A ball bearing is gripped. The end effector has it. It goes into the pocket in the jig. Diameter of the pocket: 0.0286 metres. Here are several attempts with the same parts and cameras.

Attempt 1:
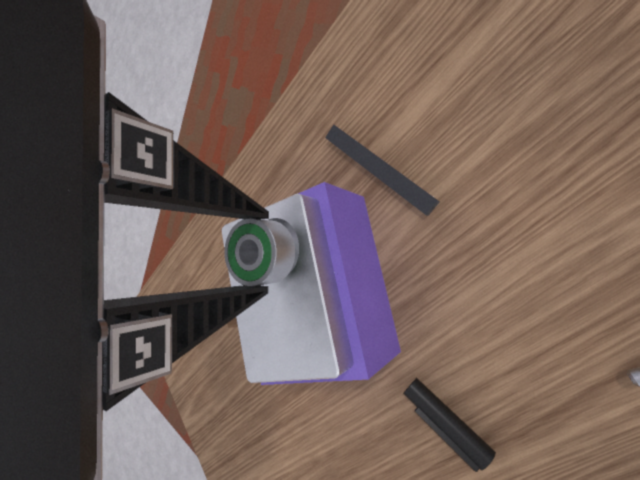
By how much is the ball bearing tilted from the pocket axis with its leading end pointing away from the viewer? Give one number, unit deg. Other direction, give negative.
3
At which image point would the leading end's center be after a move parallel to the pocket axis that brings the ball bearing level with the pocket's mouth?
(277, 252)

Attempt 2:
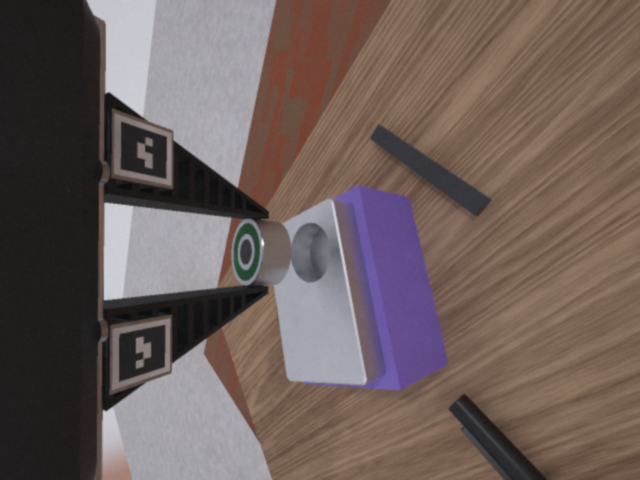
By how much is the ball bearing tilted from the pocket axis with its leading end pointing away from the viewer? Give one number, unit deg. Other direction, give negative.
-3
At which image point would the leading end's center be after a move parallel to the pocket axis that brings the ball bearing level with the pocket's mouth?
(305, 253)

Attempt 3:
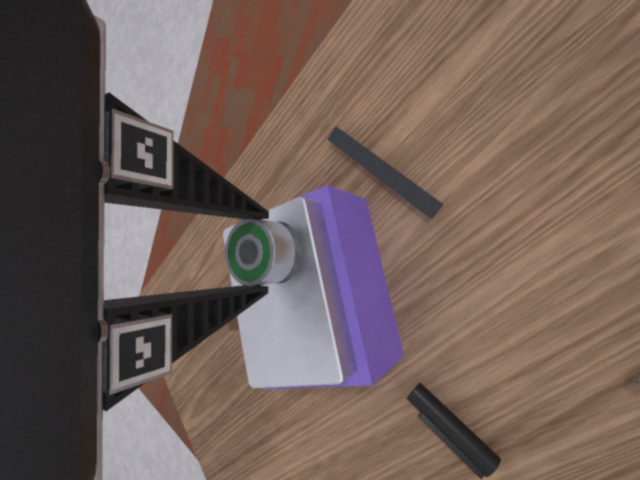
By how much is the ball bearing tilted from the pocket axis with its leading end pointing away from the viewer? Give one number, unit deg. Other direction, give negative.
0
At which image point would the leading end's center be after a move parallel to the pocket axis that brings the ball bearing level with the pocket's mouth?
(276, 252)

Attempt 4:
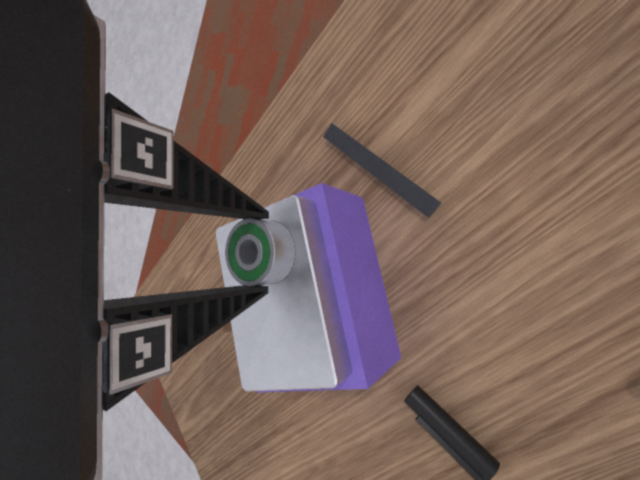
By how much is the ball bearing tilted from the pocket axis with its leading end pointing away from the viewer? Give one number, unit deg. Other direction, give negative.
0
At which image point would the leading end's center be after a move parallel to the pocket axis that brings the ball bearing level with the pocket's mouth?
(270, 252)

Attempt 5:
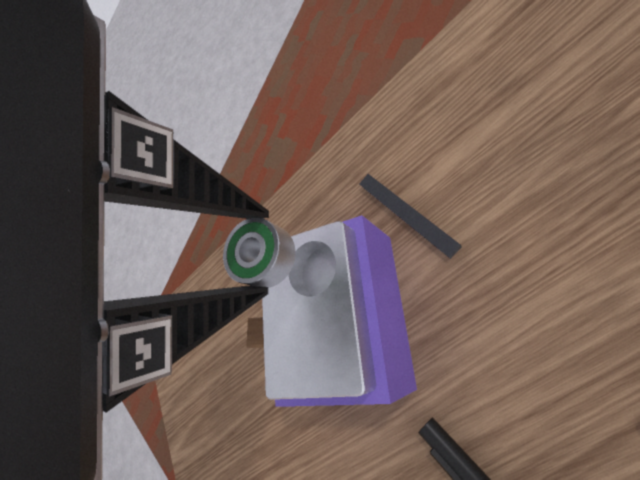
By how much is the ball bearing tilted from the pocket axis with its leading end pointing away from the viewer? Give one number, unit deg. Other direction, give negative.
6
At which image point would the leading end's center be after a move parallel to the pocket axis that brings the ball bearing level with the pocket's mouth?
(300, 267)

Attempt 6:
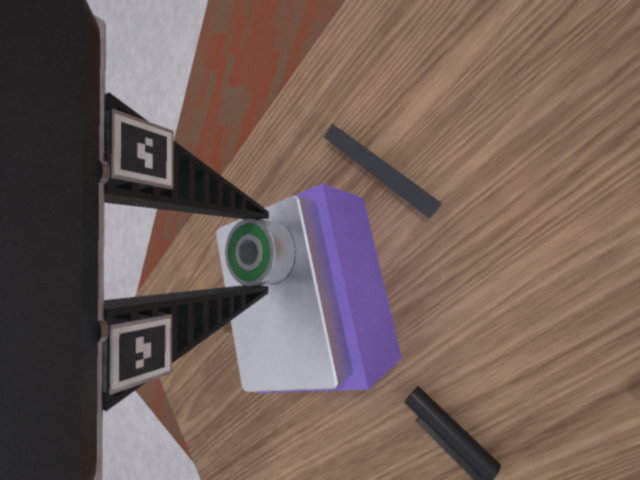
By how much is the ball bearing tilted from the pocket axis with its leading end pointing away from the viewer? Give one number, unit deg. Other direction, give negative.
0
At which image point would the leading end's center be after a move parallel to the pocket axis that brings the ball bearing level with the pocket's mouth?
(270, 252)

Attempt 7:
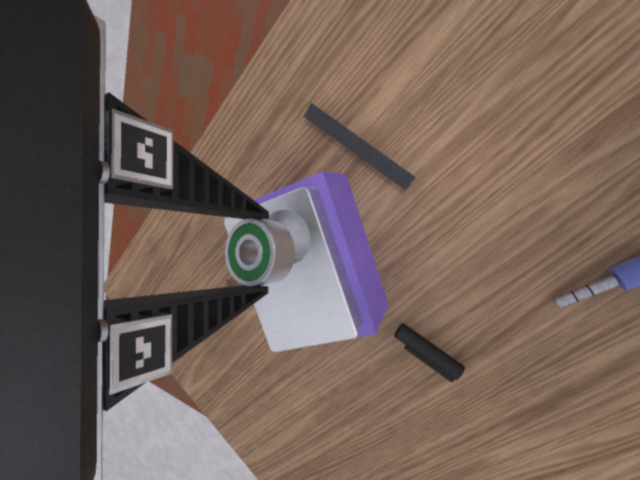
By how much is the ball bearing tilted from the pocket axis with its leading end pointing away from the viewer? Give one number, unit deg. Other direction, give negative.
-7
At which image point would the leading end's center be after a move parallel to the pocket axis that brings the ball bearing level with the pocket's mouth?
(291, 243)
